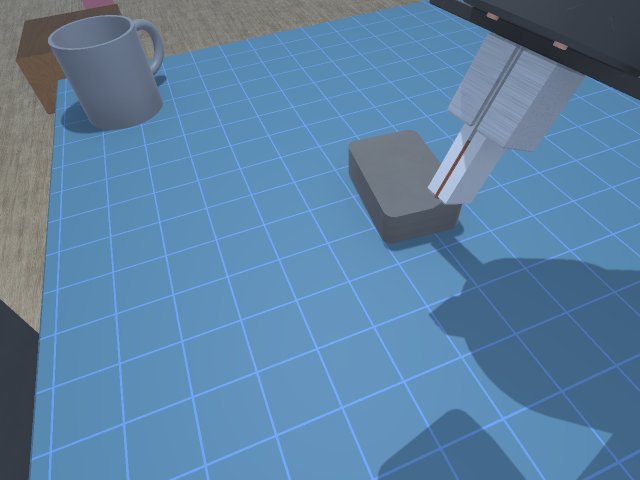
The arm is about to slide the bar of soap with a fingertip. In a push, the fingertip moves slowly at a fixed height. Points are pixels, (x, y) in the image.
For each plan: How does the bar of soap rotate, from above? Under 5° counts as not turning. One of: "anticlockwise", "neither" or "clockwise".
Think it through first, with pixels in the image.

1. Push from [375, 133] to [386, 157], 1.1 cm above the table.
Center of mass: [400, 182]
Looking along the push, its line passes 0.1 cm right of the center of mass.
That leaves almost no lever to turn it.
Answer: neither
